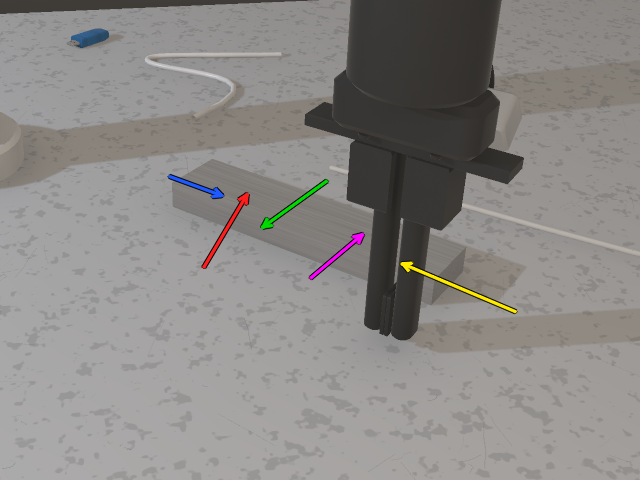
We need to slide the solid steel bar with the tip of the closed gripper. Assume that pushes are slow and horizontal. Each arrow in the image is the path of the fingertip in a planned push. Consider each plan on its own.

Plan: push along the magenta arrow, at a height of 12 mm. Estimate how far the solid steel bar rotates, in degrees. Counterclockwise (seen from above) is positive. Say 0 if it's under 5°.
19

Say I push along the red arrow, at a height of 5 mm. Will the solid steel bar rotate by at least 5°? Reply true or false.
true
